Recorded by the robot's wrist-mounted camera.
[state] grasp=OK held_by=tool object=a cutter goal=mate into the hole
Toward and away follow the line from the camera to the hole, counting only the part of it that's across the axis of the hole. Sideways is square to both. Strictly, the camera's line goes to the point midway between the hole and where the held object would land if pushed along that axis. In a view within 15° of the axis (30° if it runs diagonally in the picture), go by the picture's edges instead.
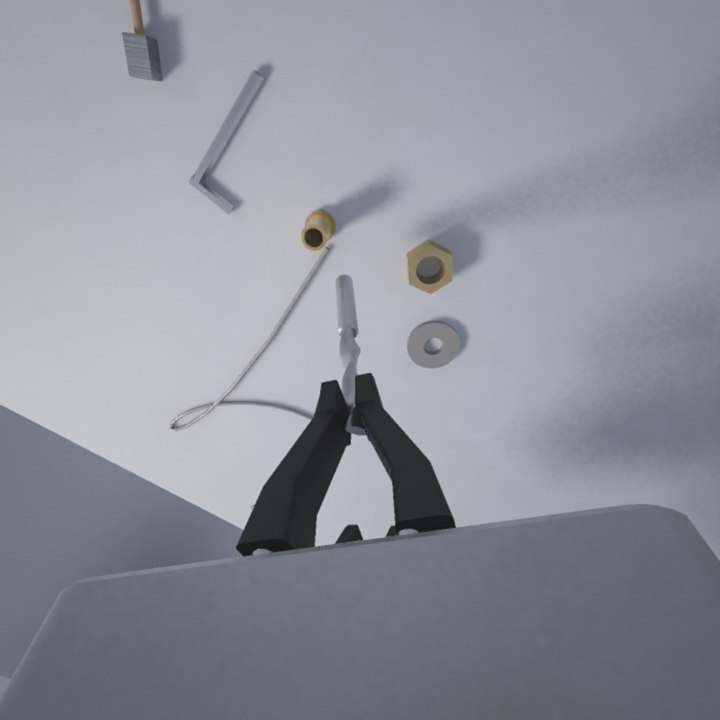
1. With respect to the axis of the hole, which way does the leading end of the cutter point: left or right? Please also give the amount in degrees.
left, 10°

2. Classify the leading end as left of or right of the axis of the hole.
right

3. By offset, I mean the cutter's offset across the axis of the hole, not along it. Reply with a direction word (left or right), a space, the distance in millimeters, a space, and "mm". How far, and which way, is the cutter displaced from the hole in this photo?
right 23 mm

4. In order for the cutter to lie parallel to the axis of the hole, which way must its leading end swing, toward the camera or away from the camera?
away

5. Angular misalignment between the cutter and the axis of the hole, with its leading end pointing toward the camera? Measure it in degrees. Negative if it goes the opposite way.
9

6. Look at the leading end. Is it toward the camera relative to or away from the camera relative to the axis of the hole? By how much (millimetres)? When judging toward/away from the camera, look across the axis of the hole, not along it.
away, 15 mm

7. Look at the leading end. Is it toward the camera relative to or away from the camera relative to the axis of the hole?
away
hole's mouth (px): (313, 238)
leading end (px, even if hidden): (343, 281)
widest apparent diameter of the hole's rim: 20 px
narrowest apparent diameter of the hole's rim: 18 px
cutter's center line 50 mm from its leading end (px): (349, 340)
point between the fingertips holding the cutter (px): (353, 397)
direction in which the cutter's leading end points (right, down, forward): [-0.08, -0.69, 0.72]
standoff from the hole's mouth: 2 mm
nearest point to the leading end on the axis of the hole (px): (313, 239)
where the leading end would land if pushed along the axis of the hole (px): (344, 279)
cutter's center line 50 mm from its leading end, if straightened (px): (335, 321)
